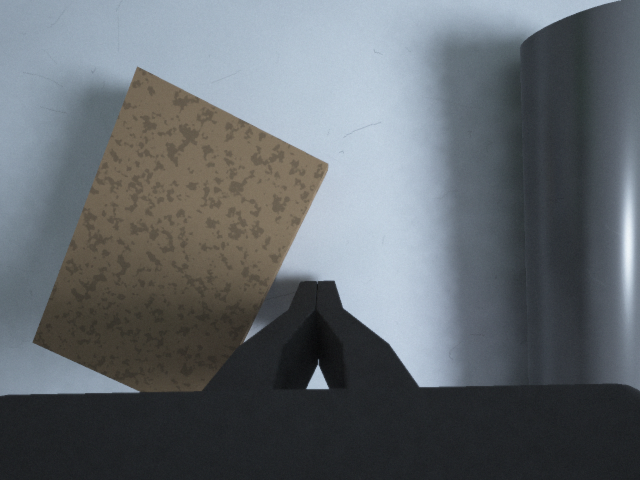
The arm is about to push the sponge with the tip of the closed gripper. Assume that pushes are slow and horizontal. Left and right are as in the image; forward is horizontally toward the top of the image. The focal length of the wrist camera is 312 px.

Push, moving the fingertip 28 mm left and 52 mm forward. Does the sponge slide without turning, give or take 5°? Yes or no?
No

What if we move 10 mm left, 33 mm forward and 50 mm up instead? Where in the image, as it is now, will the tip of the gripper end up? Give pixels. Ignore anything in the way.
[265, 240]
